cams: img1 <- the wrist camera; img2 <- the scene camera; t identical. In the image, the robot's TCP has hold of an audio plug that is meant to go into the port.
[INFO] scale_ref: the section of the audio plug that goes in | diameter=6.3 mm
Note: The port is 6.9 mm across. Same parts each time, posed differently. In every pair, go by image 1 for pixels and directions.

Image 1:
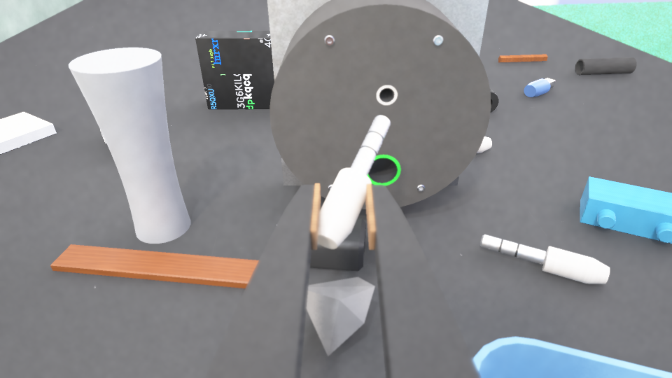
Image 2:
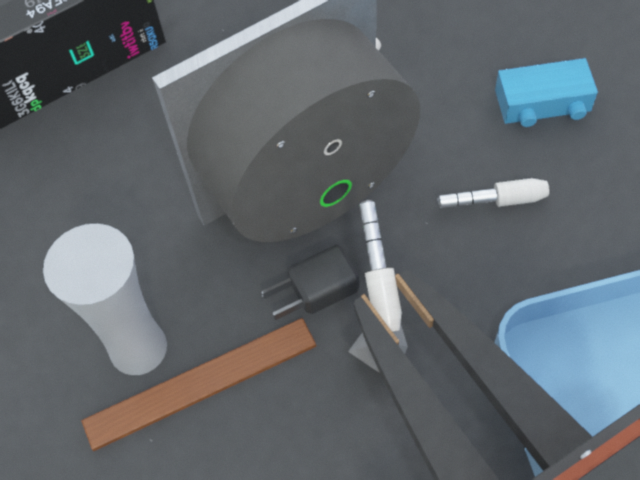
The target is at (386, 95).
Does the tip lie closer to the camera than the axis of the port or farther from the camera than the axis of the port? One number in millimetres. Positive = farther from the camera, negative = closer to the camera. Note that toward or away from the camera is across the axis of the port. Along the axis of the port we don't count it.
-3.7
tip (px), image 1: (383, 120)

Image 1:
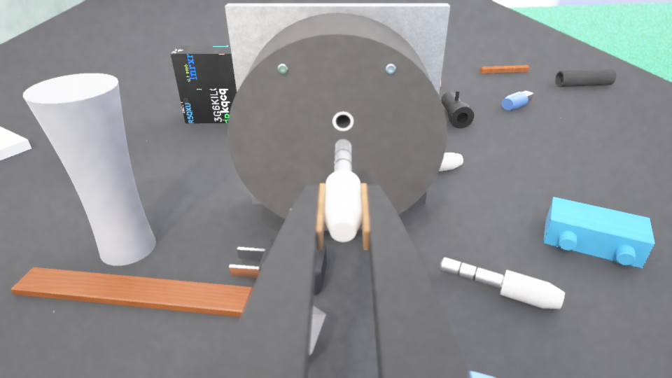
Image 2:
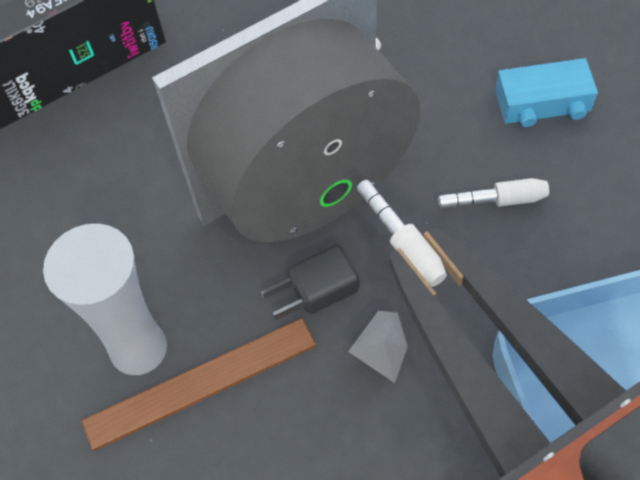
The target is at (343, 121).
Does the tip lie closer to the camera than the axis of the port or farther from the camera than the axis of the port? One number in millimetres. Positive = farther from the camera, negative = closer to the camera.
0.0
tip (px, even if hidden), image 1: (343, 145)

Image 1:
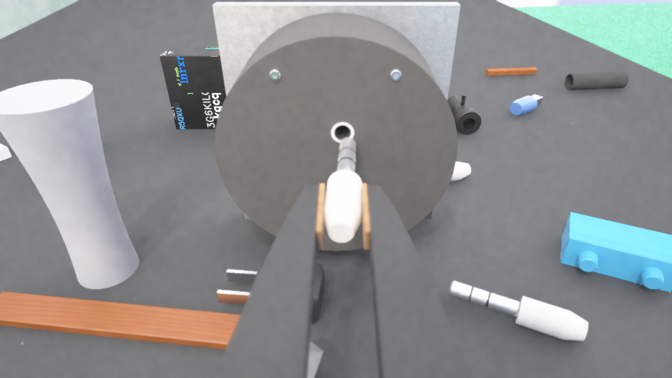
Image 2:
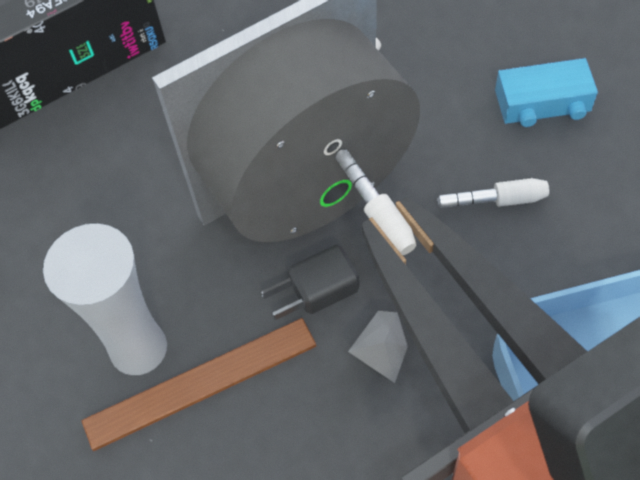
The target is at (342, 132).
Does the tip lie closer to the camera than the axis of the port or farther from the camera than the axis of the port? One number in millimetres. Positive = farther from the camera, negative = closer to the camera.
+3.3
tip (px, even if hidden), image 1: (348, 143)

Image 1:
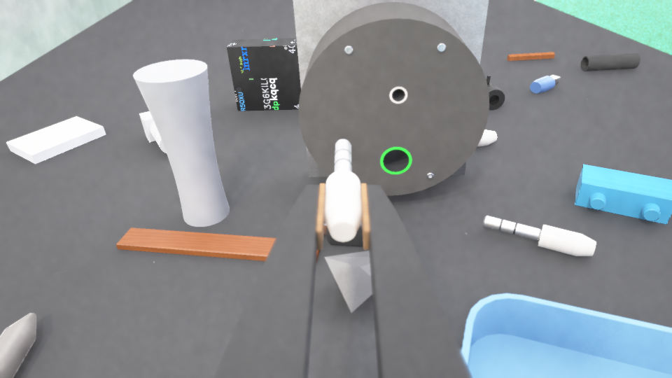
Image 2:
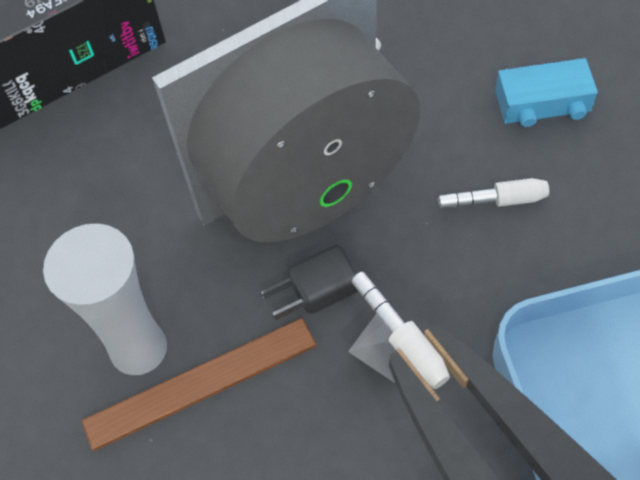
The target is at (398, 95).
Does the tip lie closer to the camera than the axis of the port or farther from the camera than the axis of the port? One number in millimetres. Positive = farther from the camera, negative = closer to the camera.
-4.6
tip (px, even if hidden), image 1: (343, 145)
